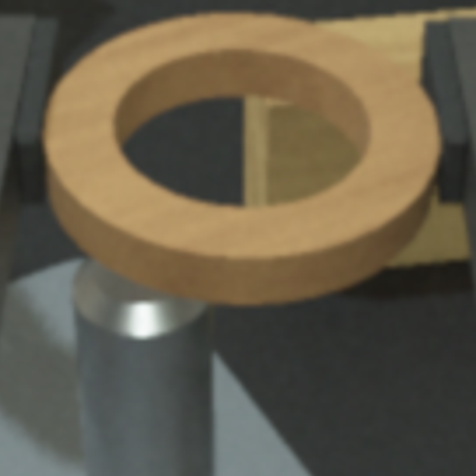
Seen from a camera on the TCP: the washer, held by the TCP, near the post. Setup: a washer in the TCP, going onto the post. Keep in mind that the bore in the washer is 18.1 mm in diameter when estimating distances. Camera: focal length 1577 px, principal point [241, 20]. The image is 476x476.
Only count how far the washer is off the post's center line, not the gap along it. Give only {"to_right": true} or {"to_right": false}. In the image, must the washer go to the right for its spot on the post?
{"to_right": false}
